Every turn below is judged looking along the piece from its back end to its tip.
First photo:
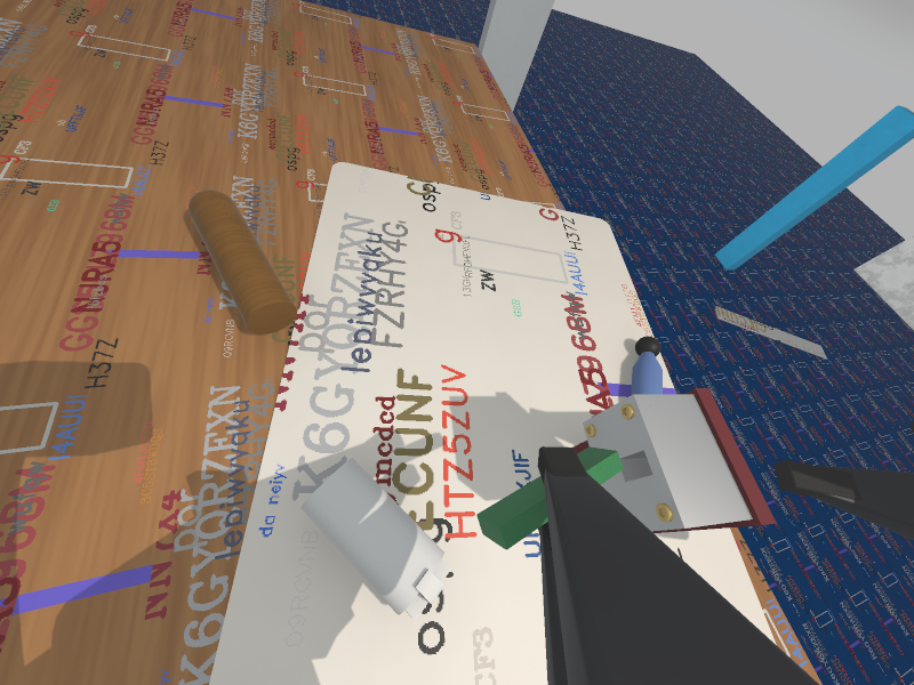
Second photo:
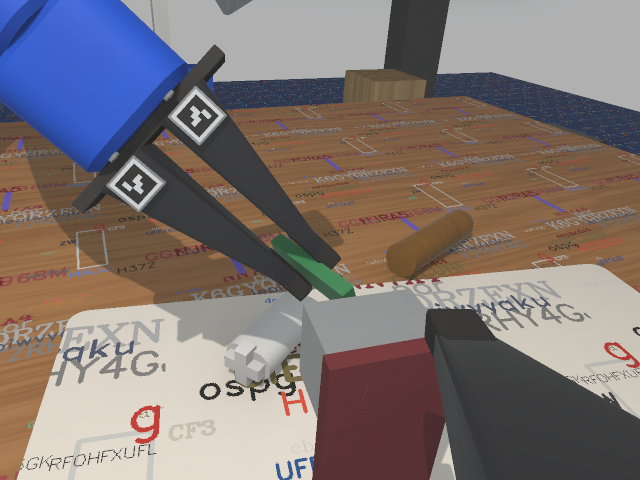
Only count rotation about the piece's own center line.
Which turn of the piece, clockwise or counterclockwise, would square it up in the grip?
Clockwise
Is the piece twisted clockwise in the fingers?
No
